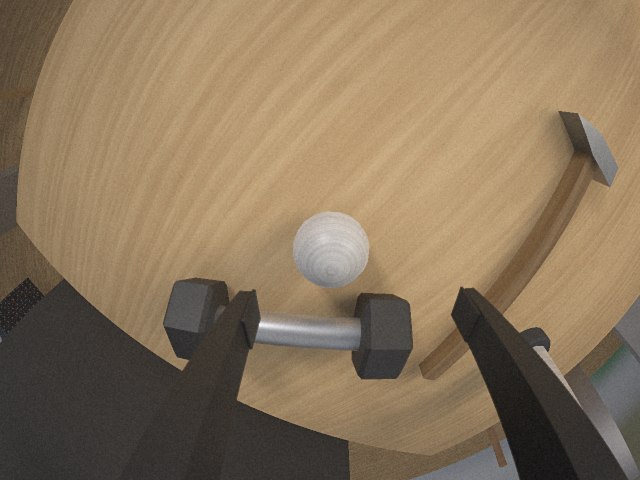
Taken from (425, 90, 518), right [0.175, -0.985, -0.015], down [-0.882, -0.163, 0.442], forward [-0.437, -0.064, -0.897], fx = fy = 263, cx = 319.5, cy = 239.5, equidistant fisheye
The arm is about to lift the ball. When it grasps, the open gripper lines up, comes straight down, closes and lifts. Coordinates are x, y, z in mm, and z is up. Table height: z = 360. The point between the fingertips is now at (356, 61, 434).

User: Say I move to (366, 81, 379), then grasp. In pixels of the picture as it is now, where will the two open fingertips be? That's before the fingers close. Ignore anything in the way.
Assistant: (247, 226) and (395, 227)

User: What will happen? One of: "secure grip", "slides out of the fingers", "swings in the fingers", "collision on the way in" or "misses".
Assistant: secure grip

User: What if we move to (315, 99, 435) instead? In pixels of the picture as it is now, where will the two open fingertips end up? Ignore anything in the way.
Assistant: (189, 346) and (353, 357)

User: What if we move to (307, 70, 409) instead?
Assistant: (250, 334) and (392, 335)
